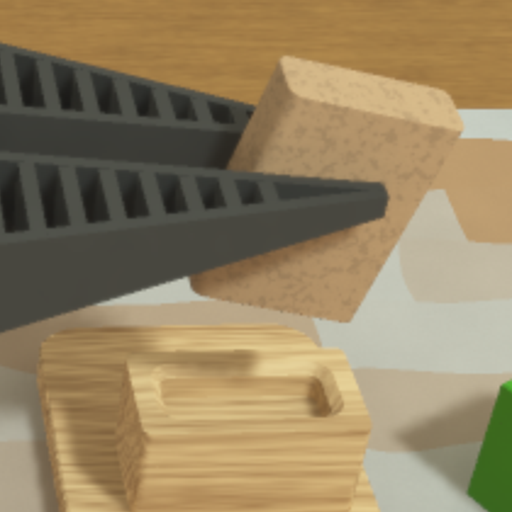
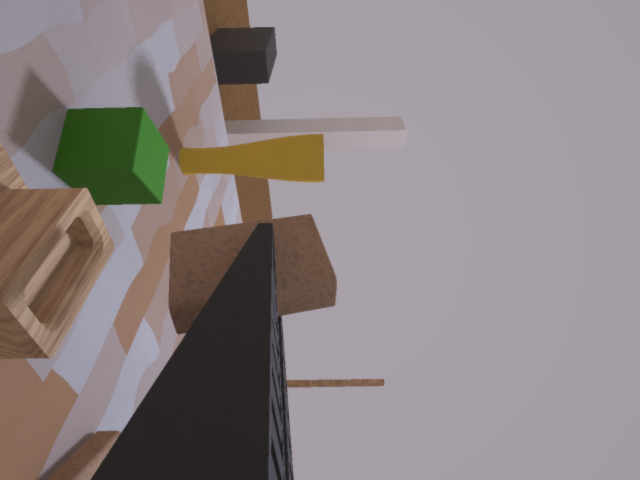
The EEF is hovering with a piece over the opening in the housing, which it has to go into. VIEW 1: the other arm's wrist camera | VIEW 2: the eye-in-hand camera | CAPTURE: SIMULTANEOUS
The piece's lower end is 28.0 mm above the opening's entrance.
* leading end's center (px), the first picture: (267, 289)
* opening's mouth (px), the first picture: (246, 389)
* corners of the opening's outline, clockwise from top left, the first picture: (158, 370), (320, 367), (336, 409), (169, 413)
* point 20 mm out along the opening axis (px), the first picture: (261, 307)
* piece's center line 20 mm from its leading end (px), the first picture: (313, 202)
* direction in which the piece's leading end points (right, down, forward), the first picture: [-0.25, 0.71, 0.66]
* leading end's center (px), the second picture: (174, 280)
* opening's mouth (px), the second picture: (70, 266)
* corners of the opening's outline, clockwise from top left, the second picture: (85, 212), (101, 245), (52, 328), (27, 295)
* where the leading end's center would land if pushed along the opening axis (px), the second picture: (75, 282)
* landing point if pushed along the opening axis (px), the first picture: (244, 406)

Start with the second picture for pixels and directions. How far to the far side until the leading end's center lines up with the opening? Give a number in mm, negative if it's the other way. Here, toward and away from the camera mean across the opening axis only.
-2

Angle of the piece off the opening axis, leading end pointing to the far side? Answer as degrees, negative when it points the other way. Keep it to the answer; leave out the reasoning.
-12.1

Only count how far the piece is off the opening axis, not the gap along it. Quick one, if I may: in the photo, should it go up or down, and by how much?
Up, 4 mm

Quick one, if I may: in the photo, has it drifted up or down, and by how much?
Down, 4 mm

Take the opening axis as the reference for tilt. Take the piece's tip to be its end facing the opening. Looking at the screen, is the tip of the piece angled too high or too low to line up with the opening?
Too low

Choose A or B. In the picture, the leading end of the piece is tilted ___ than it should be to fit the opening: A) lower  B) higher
A
